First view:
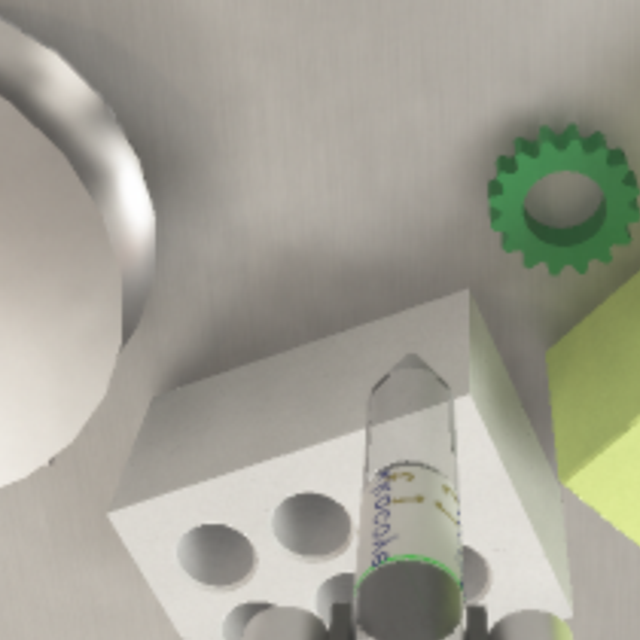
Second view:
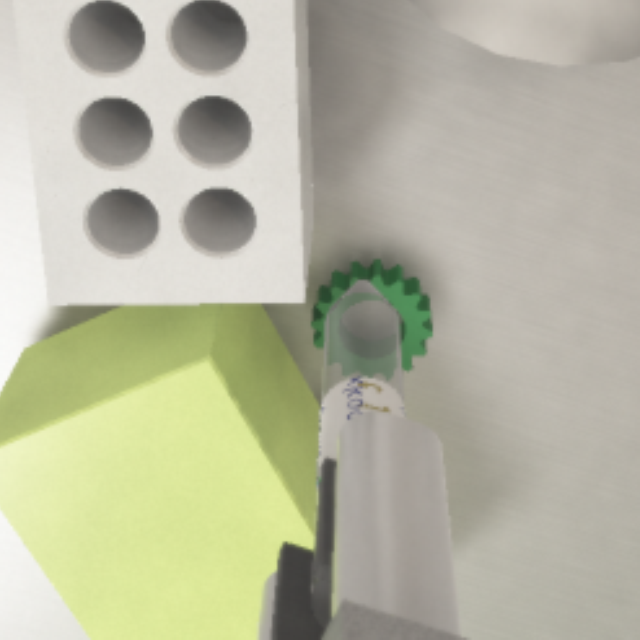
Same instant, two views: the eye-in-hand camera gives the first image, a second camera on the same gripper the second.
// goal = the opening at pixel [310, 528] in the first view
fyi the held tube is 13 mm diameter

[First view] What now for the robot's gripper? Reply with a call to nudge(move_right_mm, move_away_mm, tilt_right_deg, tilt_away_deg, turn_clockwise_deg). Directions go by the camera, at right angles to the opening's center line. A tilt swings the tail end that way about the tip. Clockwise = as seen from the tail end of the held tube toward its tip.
nudge(-13.1, 37.8, -2, 2, 0)
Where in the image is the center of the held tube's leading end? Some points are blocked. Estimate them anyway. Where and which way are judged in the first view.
(412, 362)
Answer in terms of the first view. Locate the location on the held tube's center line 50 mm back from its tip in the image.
(409, 593)
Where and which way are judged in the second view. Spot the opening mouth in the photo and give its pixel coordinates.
(214, 131)
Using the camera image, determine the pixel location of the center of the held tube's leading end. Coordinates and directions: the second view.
(362, 286)
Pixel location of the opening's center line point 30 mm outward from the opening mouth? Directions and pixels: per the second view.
(186, 207)
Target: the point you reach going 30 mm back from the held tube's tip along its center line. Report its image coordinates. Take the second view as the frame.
(362, 392)
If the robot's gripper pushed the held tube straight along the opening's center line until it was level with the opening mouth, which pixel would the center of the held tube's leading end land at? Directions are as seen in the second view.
(362, 277)
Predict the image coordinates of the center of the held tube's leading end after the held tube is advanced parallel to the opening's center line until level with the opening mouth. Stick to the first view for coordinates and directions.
(412, 349)
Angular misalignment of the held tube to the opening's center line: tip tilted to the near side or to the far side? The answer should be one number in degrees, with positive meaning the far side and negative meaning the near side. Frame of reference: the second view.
-2
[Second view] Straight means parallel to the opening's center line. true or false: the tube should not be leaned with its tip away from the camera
false
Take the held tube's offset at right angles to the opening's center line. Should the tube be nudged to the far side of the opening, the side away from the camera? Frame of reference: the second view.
No
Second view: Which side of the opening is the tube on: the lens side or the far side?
the far side
